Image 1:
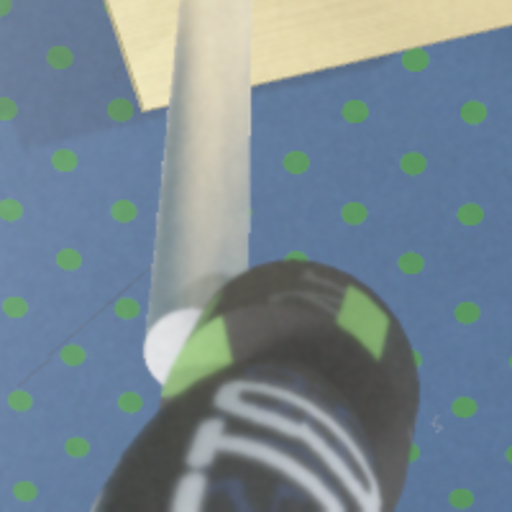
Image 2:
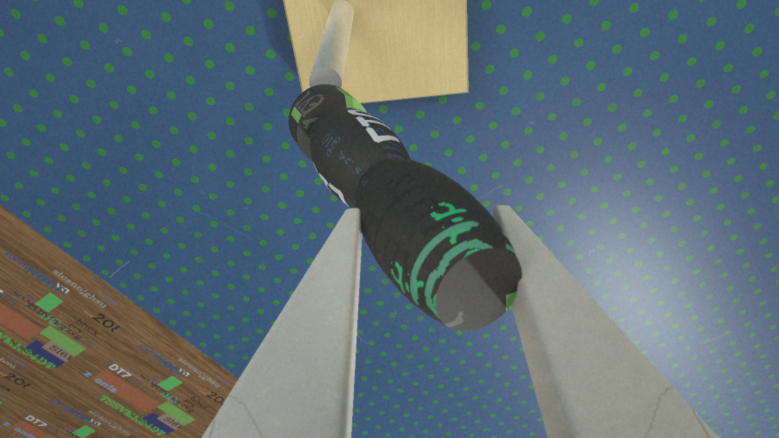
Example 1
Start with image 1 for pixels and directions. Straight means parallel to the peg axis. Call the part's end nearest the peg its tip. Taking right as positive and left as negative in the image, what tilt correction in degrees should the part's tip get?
-10°
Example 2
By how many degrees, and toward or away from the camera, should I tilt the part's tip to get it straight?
19 degrees, toward the camera.
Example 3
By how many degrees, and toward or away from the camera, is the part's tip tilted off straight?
19 degrees, away from the camera.
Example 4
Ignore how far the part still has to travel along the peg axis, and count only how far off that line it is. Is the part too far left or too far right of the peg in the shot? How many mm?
Right, 7.5 mm
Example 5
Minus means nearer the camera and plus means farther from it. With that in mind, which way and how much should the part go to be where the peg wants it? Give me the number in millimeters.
+0.8 mm
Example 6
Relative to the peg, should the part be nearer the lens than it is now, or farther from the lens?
Farther
